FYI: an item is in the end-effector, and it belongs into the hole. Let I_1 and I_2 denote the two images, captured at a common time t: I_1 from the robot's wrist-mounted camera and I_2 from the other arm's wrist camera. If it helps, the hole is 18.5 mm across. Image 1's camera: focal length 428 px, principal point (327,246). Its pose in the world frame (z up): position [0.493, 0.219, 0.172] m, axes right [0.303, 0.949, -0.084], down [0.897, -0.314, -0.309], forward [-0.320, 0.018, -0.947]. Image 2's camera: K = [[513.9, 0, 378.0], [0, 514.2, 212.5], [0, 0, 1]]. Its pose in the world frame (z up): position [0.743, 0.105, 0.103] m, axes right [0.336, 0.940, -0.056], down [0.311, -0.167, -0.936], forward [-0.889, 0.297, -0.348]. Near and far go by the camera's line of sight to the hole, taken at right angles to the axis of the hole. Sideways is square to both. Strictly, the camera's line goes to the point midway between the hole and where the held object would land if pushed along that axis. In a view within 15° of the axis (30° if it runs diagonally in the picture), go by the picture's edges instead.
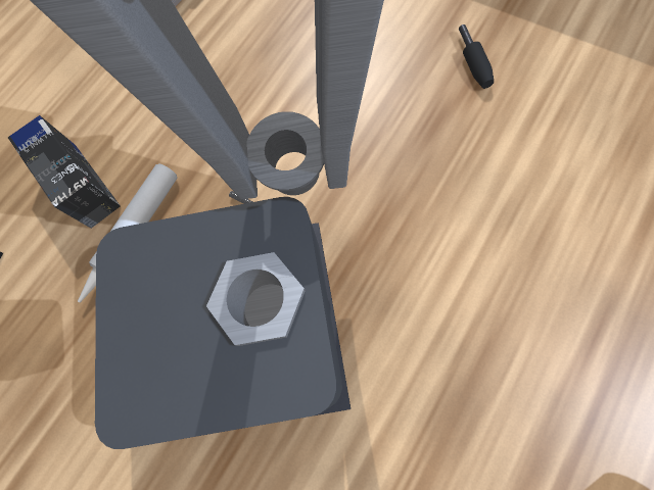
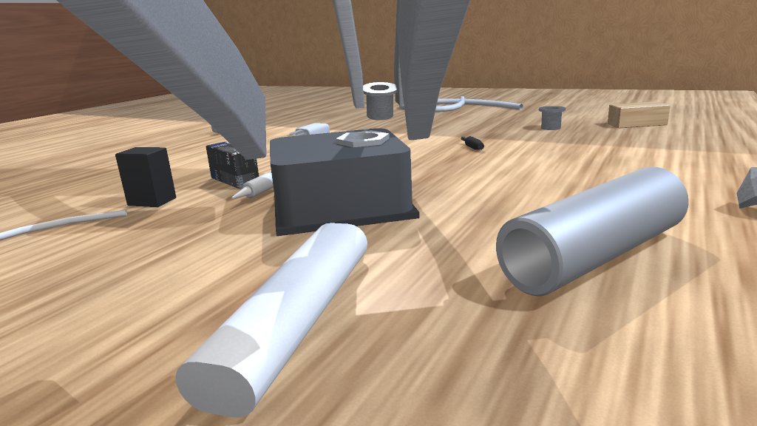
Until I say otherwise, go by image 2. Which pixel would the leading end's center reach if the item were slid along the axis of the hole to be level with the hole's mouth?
(380,121)
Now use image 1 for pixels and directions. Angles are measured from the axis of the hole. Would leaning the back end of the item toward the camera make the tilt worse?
Yes
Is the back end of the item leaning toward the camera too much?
Yes
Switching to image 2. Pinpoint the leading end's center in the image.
(380,115)
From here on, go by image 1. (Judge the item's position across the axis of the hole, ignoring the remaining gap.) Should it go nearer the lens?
Yes
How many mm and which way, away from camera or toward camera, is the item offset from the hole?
31 mm away from the camera.
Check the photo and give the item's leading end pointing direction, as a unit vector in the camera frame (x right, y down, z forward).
[0.05, 0.13, 0.99]
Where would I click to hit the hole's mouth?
(255,297)
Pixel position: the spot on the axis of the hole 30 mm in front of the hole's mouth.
(225,273)
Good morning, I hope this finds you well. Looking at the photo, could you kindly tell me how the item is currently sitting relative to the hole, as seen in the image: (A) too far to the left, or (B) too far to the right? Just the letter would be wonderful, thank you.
B
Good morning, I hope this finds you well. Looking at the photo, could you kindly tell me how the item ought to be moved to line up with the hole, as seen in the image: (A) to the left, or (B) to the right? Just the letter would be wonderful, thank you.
A
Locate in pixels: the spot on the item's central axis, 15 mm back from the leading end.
(287,154)
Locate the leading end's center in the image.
(293,169)
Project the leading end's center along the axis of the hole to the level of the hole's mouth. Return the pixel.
(295,175)
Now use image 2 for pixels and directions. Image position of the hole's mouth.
(362,136)
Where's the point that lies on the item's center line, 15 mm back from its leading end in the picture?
(379,93)
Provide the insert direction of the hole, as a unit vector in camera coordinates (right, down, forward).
[0.06, 0.94, 0.35]
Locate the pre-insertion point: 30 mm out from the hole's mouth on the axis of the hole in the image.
(359,83)
